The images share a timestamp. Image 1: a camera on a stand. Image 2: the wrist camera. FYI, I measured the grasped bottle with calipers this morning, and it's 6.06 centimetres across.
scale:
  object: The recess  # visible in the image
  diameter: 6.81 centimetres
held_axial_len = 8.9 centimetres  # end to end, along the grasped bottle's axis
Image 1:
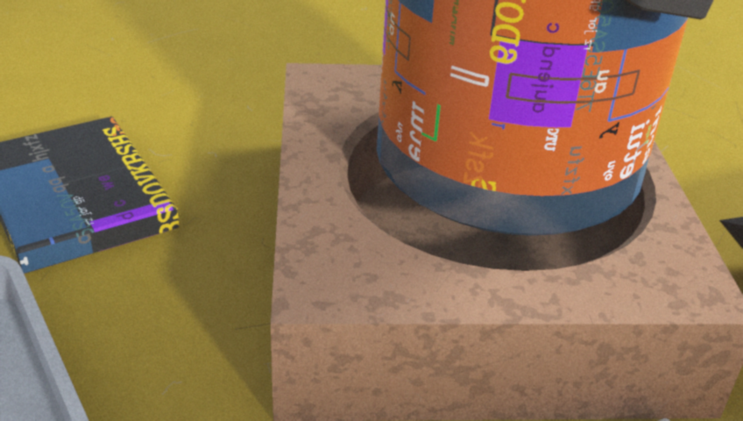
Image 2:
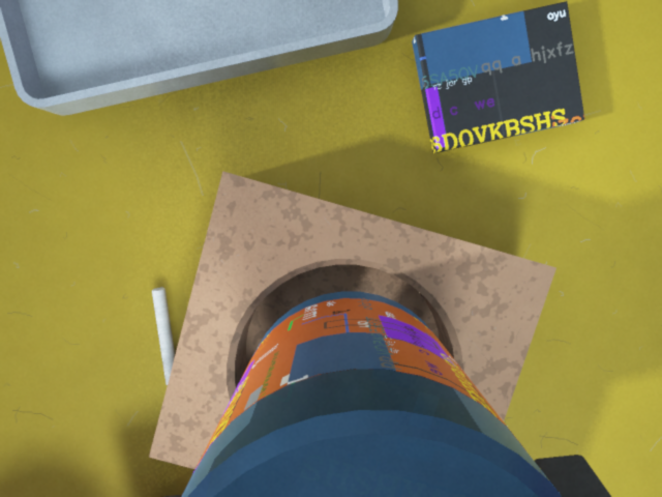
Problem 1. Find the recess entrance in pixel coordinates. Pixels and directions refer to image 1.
(495,169)
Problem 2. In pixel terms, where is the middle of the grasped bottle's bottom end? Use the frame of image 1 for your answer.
(507,159)
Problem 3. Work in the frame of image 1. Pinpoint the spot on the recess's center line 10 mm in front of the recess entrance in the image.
(501,131)
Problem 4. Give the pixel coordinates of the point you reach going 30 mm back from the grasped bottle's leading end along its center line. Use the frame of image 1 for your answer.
(527,40)
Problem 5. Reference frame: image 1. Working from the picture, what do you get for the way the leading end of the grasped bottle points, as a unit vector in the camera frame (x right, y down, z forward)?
[-0.05, 0.80, 0.59]
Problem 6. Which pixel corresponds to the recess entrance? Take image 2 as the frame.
(345,376)
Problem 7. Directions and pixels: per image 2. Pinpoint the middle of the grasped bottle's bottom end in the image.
(349,388)
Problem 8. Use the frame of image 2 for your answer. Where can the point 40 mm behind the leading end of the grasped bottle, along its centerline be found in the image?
(357,469)
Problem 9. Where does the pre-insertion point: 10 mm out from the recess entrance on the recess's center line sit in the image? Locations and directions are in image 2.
(346,390)
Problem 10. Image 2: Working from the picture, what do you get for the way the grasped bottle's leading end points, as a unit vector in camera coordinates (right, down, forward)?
[0.00, -0.10, 0.99]
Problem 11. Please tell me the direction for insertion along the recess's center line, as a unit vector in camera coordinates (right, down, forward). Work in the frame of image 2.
[0.00, -0.10, 0.99]
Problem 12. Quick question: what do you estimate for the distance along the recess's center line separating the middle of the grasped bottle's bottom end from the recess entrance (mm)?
1.3 mm
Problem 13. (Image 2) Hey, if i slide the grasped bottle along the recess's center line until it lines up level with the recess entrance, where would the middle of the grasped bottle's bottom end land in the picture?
(349,387)
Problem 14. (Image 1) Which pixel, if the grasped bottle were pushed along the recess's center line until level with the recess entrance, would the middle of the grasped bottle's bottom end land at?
(506,164)
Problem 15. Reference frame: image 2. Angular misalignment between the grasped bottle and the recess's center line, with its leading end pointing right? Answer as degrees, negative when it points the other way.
0
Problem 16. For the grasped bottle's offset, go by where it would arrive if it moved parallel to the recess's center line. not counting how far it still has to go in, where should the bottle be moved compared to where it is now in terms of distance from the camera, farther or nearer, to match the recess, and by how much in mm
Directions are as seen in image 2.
nearer, 3.5 mm
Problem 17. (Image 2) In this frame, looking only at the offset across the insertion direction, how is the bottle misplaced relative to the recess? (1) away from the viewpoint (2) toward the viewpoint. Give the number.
1
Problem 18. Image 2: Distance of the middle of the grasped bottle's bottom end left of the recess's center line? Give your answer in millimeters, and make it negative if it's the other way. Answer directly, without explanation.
-0.9
